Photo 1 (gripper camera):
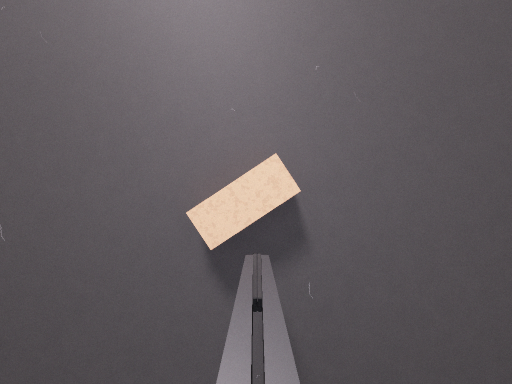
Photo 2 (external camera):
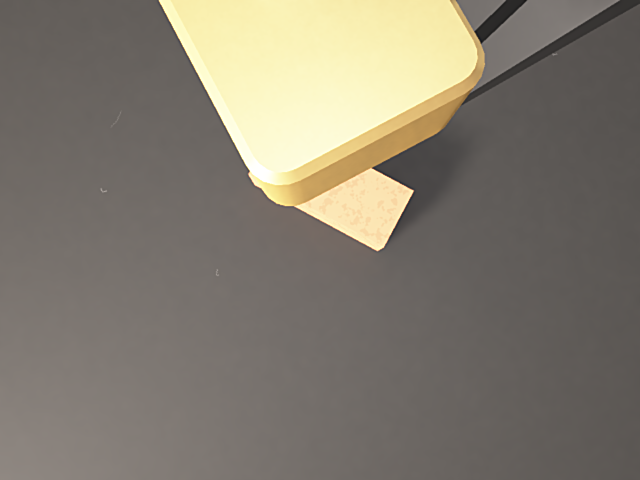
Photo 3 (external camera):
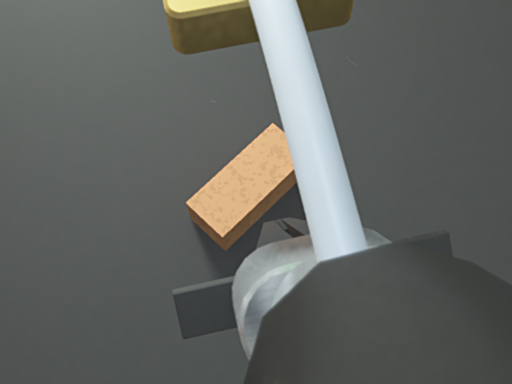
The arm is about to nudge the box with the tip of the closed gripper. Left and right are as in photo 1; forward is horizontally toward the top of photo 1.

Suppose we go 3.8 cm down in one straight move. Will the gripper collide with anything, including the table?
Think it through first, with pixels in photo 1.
Path of the gripper's tip: (257, 260) to (257, 243)
Height above the table: 2.9 cm to -0.9 cm
After 2.6 cm, a finger hits the table at (256, 253).
Answer: Yes.
